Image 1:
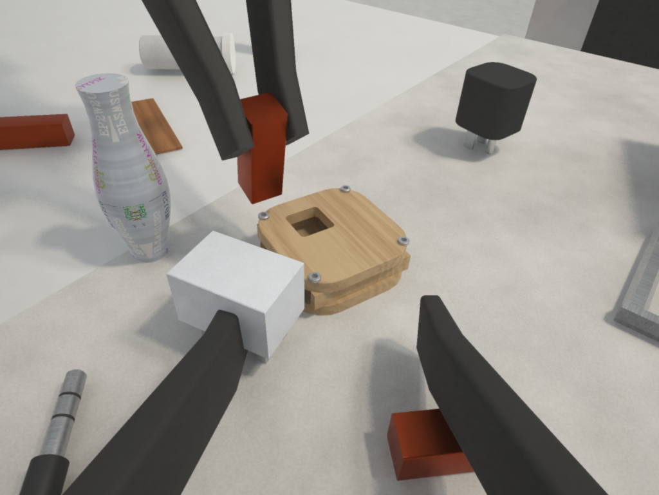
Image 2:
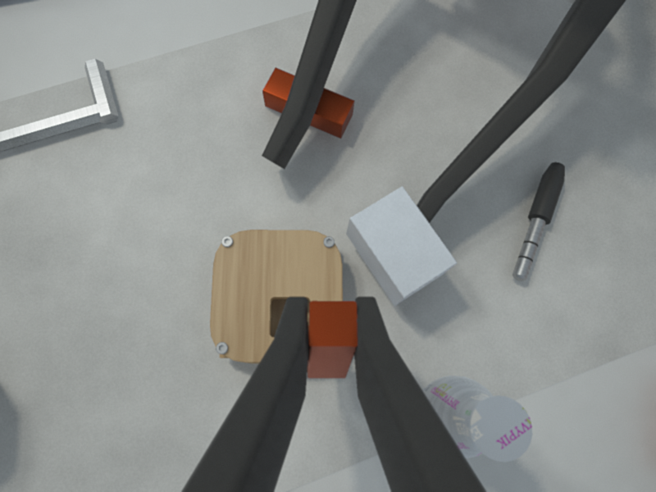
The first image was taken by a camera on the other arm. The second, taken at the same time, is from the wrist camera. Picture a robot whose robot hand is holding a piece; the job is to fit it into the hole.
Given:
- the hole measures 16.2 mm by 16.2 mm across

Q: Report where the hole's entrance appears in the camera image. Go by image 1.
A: [309, 221]
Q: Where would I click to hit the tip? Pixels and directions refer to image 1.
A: [260, 187]
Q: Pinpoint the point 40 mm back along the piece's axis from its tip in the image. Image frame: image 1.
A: [261, 108]
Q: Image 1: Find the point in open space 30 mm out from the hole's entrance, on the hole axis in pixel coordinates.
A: [310, 159]
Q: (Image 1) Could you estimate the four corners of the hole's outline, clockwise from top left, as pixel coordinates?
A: [283, 216], [316, 206], [335, 225], [302, 237]
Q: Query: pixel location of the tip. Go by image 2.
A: [326, 359]
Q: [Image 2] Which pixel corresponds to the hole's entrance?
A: [289, 316]
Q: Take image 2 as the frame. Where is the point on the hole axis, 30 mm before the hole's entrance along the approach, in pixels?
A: [285, 307]
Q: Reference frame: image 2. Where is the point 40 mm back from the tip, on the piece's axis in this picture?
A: [333, 323]
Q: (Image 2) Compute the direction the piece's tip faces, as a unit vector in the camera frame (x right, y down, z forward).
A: [-0.05, 0.46, 0.88]
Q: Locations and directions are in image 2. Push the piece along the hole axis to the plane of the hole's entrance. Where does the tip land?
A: [326, 359]
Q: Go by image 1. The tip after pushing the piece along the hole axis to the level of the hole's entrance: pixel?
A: [261, 210]
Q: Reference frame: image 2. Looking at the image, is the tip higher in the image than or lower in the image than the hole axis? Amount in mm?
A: lower, 17 mm
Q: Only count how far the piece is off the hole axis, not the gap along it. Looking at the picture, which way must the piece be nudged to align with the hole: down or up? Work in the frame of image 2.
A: Up
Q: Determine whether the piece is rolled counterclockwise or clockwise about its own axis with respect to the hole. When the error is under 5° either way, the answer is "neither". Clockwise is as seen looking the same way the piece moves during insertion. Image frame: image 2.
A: neither
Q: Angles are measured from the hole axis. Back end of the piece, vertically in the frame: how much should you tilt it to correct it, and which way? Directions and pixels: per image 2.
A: 13°, down
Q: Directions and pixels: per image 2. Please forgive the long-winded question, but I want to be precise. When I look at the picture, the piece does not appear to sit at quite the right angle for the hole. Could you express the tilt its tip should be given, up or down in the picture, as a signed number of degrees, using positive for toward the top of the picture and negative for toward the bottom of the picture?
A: +13°
